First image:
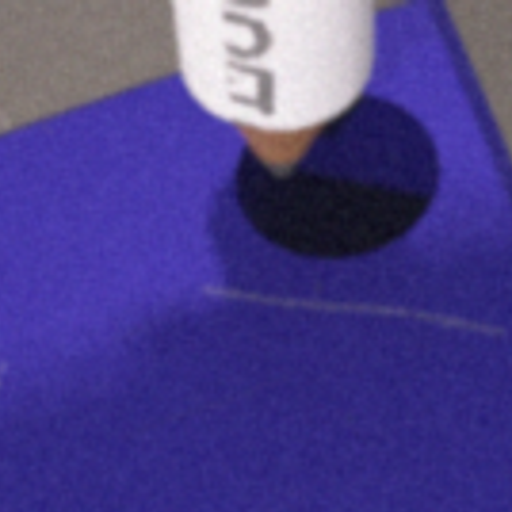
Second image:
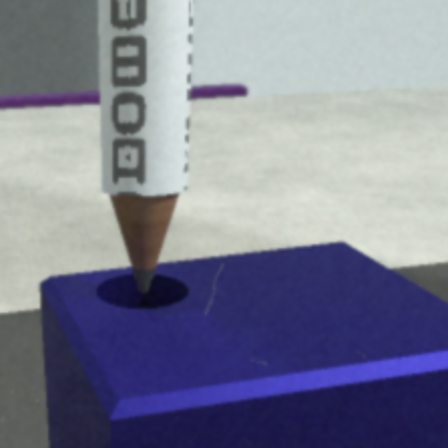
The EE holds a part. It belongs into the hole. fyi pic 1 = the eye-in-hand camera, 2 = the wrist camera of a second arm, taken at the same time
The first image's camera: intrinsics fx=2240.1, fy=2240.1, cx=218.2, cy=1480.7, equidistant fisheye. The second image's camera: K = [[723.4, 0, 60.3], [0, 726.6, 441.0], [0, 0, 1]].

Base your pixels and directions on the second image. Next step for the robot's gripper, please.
Swing the part's upper end 7.3° nearer to the camera, pivoting on its lower end. Move the part 0.0042 m further from the camera. Then push it straight in.
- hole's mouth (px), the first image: [337, 173]
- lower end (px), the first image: [281, 169]
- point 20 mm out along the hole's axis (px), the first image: [300, 38]
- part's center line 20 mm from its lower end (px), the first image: [275, 28]
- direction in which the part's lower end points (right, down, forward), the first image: [0.05, -0.02, 1.00]
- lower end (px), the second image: [143, 291]
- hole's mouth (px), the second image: [142, 290]
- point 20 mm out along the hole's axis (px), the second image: [144, 173]
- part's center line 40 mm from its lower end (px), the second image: [145, 22]
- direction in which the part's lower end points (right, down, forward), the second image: [0.04, 0.89, 0.45]
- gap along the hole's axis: 0.0016 m
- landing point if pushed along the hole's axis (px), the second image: [143, 299]
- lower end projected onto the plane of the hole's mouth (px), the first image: [284, 178]
